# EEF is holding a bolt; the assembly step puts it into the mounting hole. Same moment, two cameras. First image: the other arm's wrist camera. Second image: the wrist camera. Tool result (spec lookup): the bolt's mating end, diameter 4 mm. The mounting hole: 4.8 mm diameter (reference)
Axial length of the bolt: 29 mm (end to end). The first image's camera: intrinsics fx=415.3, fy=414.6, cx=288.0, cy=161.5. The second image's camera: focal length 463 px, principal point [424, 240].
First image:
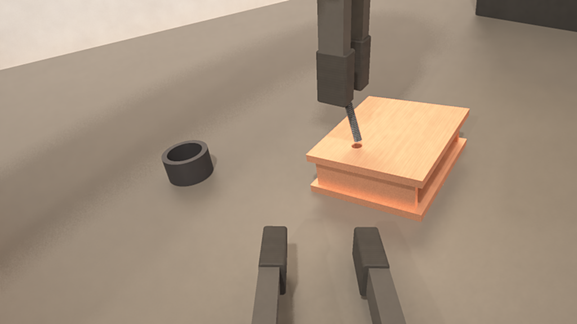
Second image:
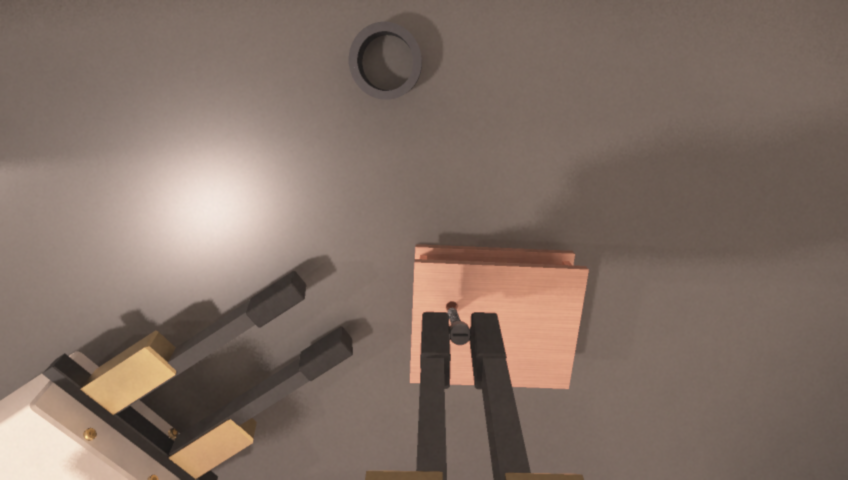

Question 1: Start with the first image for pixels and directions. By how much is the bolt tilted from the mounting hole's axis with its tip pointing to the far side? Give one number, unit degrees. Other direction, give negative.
-7
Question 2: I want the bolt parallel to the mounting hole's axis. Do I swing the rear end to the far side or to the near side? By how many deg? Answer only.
Near side, 7°
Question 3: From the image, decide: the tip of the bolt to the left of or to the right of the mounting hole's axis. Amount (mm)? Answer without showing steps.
Right, 0.8 mm
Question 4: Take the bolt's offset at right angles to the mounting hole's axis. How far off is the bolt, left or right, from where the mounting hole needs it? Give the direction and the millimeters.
0.8 mm right
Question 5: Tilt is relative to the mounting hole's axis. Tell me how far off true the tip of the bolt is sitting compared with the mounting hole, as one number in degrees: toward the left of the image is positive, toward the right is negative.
-11°
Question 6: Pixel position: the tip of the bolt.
[358, 140]
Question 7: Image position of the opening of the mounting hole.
[356, 145]
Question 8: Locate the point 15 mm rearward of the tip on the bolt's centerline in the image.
[350, 111]
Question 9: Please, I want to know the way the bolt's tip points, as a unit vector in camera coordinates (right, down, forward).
[0.31, 0.87, 0.38]
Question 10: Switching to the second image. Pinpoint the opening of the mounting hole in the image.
[452, 307]
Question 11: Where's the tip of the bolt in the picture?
[452, 312]
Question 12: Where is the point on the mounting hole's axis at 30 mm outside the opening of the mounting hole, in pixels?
[456, 346]
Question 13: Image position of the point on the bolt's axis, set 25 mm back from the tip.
[458, 331]
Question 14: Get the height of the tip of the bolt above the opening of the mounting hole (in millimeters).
2.9 mm
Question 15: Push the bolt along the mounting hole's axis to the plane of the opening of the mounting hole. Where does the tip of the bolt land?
[452, 309]
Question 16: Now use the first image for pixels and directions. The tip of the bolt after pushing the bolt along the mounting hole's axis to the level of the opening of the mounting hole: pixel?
[358, 145]
